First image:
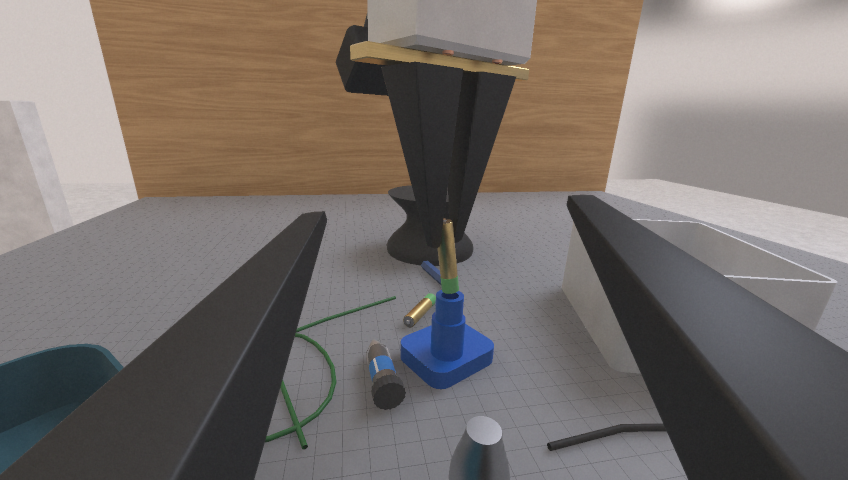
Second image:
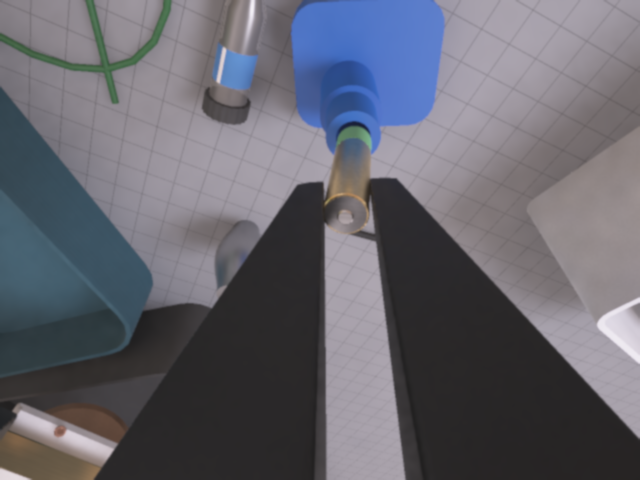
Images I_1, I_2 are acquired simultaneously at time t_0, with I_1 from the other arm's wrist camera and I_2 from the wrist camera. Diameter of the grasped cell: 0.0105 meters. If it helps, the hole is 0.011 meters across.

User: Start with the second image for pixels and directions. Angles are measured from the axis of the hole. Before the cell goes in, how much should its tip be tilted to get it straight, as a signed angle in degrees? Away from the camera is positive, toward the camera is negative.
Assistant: -7°
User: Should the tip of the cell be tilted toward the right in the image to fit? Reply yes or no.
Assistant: no
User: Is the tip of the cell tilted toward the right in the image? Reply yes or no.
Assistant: yes
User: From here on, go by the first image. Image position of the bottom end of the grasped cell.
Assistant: [450, 290]
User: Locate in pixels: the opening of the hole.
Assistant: [450, 295]
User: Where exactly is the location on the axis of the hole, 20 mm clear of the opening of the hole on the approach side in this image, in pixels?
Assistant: [451, 265]
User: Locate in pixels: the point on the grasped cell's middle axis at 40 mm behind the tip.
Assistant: [444, 228]
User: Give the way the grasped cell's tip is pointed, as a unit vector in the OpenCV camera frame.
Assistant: [0.12, 0.94, 0.31]
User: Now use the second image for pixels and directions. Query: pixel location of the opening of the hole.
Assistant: [353, 137]
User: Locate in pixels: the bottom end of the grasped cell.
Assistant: [354, 142]
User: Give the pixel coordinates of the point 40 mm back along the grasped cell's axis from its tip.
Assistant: [346, 206]
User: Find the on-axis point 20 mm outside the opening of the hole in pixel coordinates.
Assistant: [356, 170]
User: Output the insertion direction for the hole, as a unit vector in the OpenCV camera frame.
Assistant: [0.02, -0.63, 0.77]
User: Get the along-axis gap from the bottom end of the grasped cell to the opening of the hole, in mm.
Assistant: 3.2 mm
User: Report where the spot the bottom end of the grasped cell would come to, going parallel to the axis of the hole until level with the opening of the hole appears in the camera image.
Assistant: [353, 137]
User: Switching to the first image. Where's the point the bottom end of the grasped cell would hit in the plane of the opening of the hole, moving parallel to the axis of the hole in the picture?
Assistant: [450, 295]
